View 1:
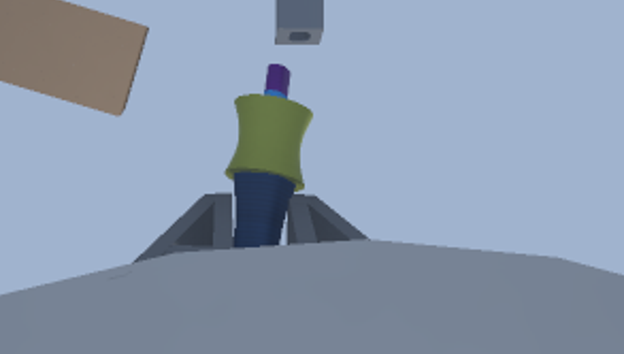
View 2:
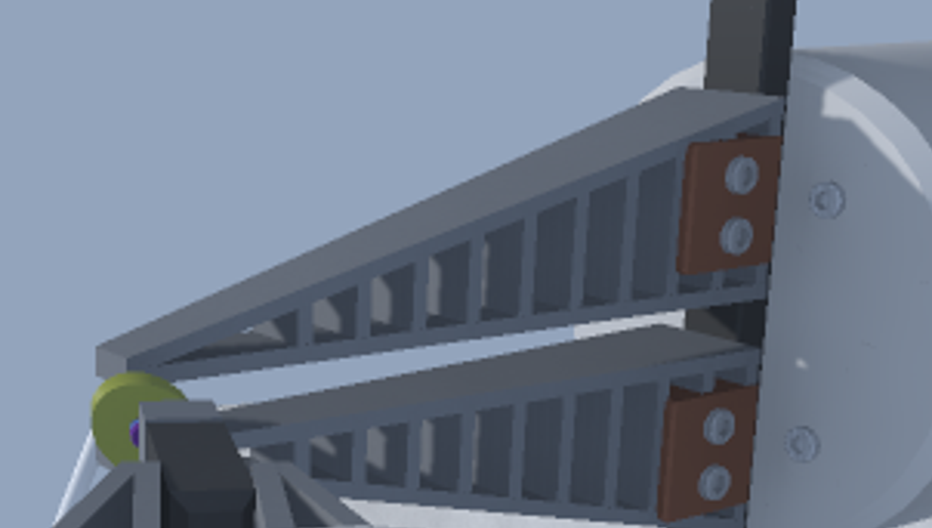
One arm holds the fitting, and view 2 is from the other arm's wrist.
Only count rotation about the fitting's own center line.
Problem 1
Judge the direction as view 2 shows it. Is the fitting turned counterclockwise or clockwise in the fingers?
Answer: Clockwise
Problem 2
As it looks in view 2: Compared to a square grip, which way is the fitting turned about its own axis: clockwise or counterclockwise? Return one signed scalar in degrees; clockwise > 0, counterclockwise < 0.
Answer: 27
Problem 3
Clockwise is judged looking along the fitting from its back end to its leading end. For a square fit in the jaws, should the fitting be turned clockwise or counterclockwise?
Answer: Clockwise
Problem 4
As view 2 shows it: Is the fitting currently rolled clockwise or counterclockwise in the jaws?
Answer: Clockwise
